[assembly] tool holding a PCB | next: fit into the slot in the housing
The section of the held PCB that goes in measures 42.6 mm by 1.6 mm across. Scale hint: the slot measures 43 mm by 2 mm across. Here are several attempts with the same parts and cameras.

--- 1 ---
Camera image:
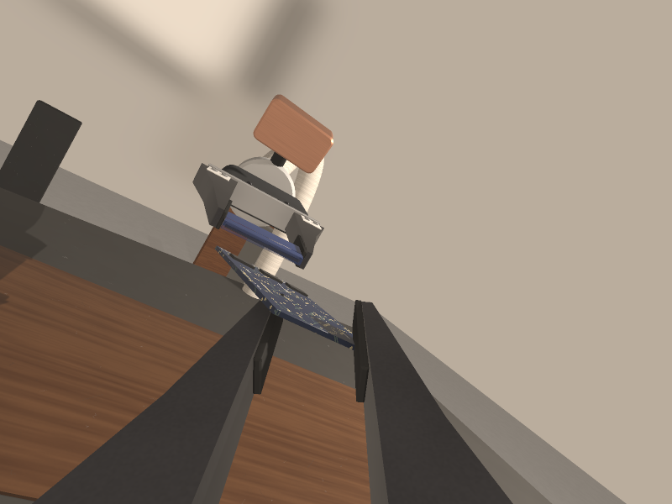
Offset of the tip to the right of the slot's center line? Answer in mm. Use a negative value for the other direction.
-2.7

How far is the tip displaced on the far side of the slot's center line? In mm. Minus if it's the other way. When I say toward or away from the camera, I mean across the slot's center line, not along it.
2.3

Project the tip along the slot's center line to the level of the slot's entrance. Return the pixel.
(258, 248)

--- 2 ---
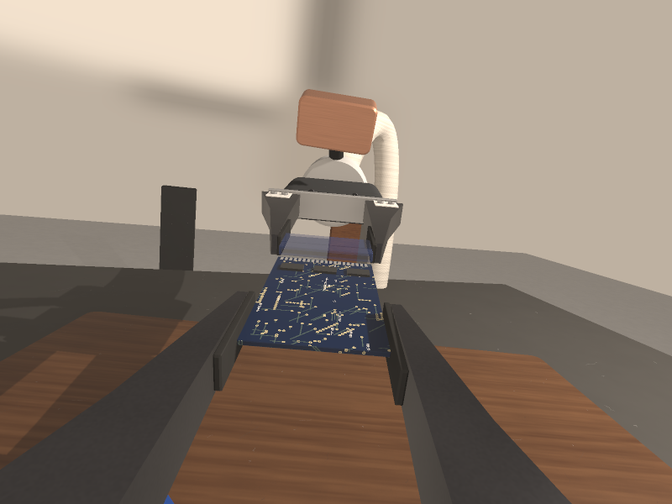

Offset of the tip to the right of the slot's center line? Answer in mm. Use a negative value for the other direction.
0.0

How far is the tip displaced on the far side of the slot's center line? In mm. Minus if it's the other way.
0.0

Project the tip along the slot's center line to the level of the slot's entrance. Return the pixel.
(325, 254)

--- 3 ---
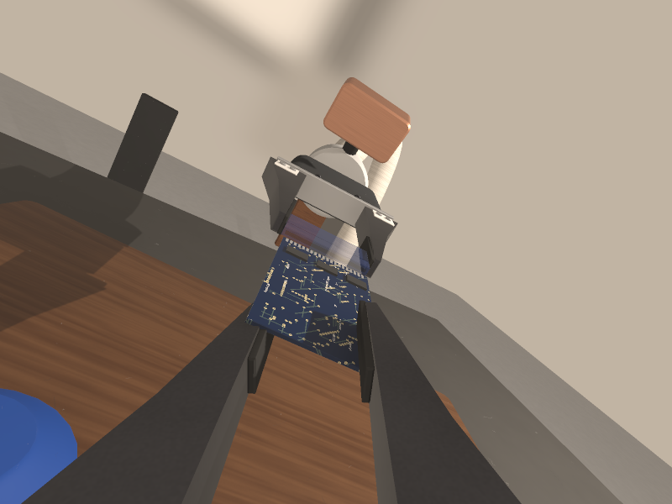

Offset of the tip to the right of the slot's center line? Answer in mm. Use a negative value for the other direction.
0.0

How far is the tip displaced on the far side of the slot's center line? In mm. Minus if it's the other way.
0.0

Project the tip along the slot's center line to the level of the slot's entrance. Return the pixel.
(326, 251)

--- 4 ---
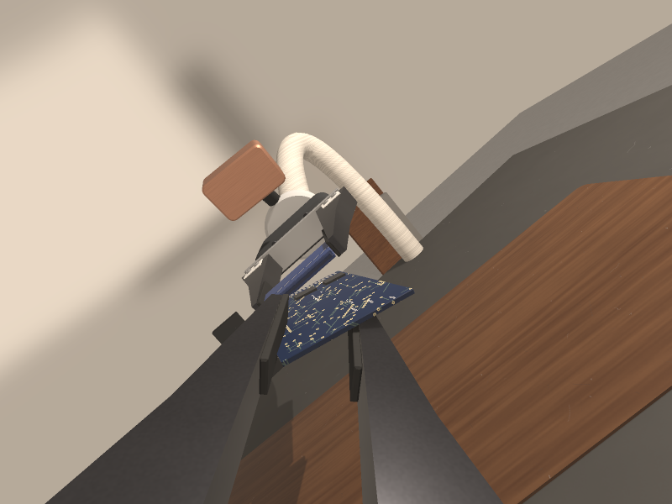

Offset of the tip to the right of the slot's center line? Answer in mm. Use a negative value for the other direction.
-0.1

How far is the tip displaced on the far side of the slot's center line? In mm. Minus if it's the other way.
-0.1

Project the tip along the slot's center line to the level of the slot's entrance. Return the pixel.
(298, 283)

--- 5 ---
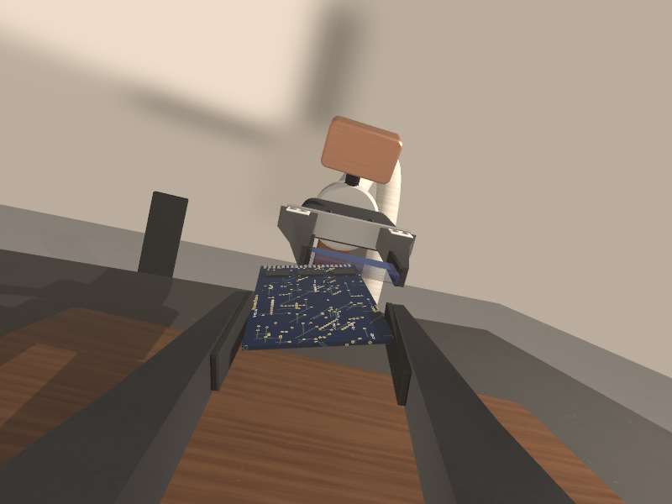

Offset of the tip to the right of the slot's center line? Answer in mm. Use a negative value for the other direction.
-21.9

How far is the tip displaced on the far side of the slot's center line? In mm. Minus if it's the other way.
-5.3

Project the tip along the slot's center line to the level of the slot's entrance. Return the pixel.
(309, 260)

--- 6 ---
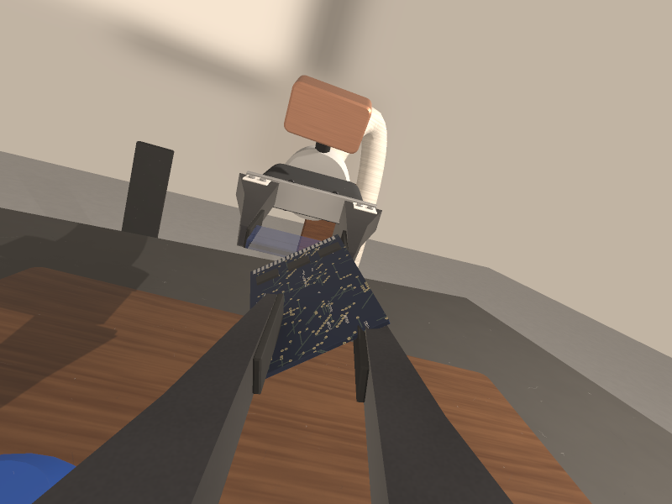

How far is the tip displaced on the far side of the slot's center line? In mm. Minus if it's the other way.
-2.4

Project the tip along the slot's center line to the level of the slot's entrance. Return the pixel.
(295, 251)

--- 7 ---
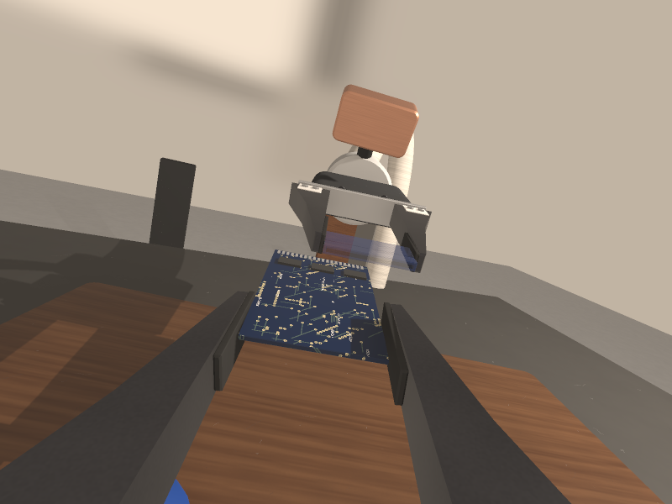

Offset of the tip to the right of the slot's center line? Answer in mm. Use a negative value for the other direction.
-22.8

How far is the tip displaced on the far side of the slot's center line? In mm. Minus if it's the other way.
-3.1

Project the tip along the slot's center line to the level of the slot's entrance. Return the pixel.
(322, 253)

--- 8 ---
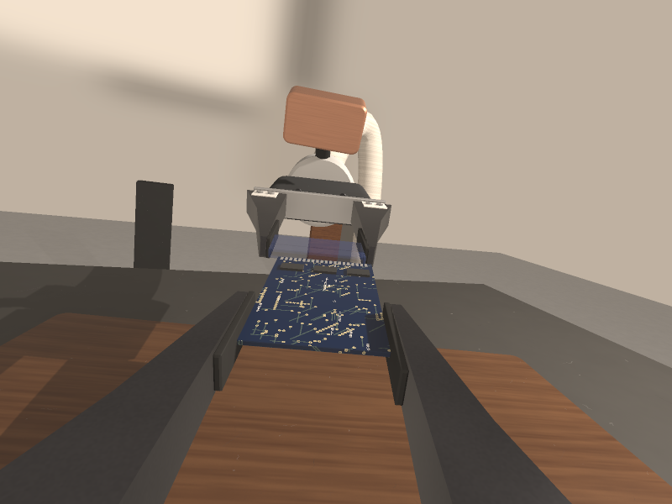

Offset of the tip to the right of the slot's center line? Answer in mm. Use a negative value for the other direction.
3.5

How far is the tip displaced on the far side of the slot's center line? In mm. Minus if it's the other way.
0.4

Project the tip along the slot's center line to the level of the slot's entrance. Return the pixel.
(324, 258)
